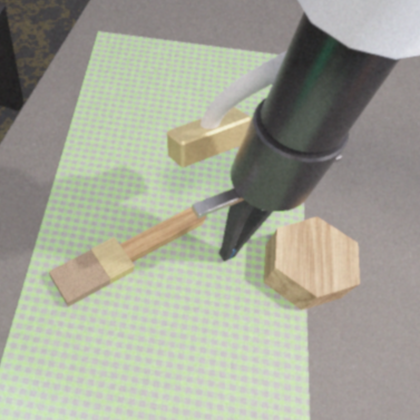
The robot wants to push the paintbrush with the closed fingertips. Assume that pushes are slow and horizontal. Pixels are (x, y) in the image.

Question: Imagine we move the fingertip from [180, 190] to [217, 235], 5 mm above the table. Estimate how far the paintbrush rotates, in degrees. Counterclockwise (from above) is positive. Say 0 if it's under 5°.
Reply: -20
